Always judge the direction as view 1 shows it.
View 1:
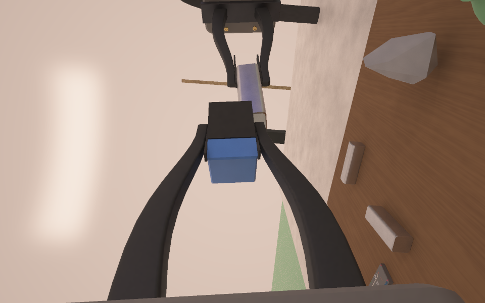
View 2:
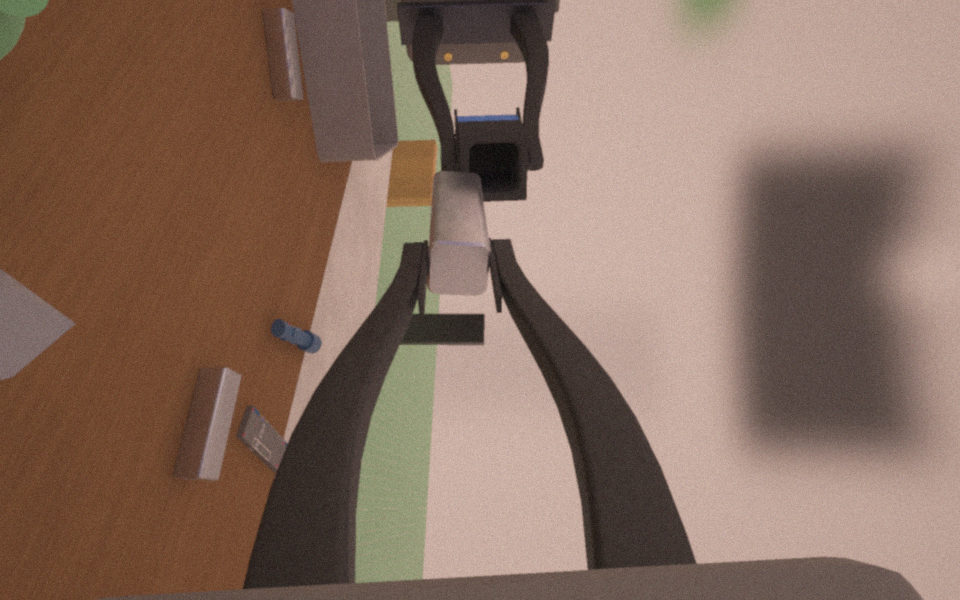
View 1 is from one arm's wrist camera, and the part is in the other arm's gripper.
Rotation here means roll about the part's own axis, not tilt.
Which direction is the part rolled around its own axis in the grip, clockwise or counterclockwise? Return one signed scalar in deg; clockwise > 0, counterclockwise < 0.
-5.6
